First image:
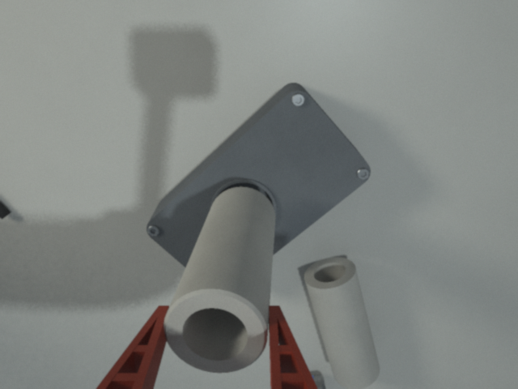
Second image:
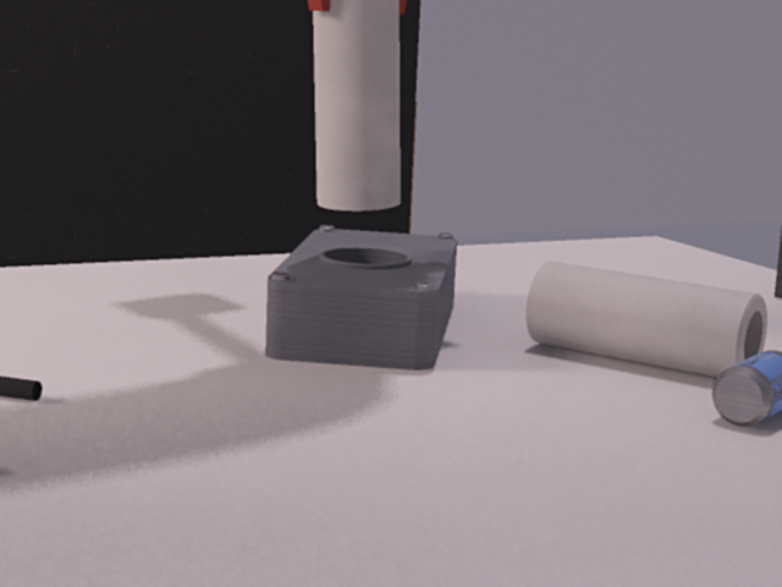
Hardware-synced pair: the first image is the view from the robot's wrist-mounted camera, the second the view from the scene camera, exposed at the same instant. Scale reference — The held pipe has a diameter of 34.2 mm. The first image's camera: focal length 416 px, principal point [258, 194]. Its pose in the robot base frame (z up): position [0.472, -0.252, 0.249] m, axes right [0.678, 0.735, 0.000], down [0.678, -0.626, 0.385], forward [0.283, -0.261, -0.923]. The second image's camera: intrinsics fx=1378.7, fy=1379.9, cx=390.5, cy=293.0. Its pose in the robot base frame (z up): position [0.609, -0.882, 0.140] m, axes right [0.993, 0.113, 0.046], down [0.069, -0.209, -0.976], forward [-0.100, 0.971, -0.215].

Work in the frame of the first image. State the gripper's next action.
Tilt the held pipe's rear end 4 degrees to the right, pivoting on its tip. Shift the held pipe 6.0 mm further from the camera. Then slide it straight in.
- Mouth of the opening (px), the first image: [243, 210]
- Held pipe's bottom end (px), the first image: [242, 217]
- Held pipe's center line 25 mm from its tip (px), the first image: [237, 240]
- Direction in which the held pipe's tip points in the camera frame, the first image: [0.06, -0.38, 0.92]
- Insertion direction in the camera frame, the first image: [0.00, -0.39, 0.92]
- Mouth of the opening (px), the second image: [365, 255]
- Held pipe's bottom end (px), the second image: [358, 202]
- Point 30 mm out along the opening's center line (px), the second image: [368, 183]
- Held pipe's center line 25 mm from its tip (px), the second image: [358, 142]
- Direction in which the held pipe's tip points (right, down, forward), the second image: [0.01, 0.97, 0.25]
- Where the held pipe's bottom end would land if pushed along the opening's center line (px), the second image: [356, 253]
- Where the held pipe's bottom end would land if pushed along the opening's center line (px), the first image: [243, 201]
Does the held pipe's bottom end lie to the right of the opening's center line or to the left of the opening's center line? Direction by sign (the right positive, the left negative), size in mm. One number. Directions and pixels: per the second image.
-3.8
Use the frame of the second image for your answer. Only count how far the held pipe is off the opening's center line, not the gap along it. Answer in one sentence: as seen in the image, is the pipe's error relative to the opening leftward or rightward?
Its error is leftward.
